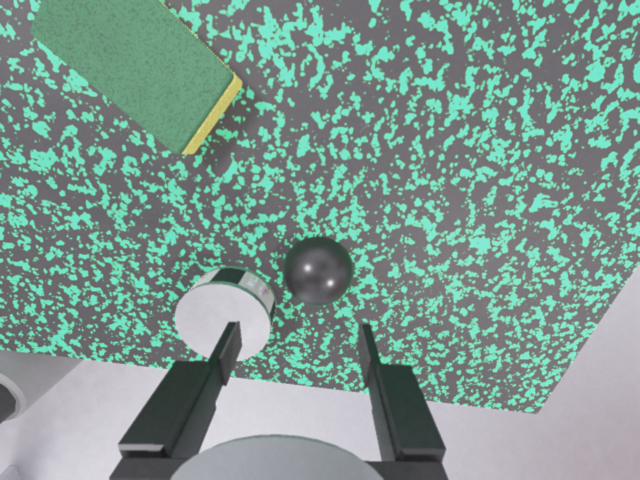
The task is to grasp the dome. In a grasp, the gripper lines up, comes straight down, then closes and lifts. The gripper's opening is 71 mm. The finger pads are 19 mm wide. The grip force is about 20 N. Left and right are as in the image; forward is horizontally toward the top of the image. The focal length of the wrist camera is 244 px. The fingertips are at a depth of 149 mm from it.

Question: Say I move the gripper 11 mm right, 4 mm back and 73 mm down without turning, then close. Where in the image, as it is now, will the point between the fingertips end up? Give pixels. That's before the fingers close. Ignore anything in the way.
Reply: [317, 281]

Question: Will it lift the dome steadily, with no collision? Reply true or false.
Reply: false

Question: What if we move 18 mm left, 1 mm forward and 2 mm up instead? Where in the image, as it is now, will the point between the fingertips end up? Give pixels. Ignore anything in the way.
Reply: [269, 336]

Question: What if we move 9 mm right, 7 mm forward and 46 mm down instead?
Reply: [315, 285]

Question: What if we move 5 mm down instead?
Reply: [300, 328]

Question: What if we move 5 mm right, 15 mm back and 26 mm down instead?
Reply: [310, 324]
